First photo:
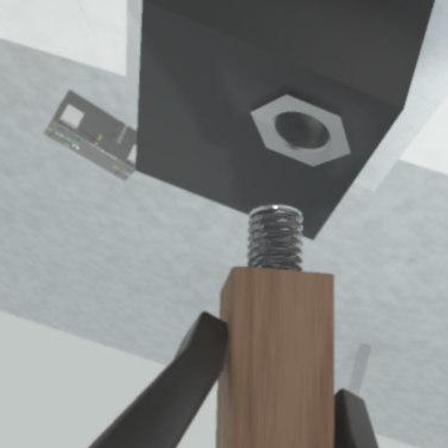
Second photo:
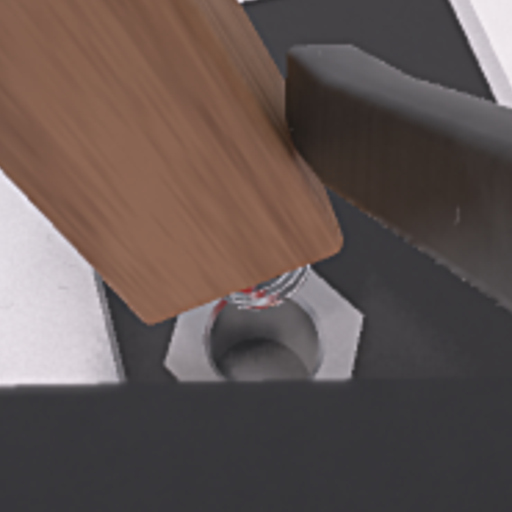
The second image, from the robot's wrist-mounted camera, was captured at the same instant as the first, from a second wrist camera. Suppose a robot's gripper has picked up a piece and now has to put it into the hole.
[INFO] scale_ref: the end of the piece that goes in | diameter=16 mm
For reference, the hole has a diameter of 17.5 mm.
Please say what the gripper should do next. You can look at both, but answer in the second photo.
Swing the piece's rear end 17° right and 3° away from the camera, pivoting on its tip. Shift the piece 1.4 mm right. Then slide it straight in.
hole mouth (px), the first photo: [300, 132]
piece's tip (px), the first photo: [275, 214]
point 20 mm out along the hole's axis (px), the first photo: [281, 186]
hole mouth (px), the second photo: [264, 340]
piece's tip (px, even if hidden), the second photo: [260, 258]
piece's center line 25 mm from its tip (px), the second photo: [204, 182]
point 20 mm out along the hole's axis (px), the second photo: [268, 288]
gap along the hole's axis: 28.8 mm
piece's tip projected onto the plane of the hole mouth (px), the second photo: [255, 336]
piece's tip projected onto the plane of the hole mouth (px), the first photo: [303, 136]
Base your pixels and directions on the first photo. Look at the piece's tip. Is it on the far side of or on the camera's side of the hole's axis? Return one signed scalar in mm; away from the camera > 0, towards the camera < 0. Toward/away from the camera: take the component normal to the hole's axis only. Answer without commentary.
1.0
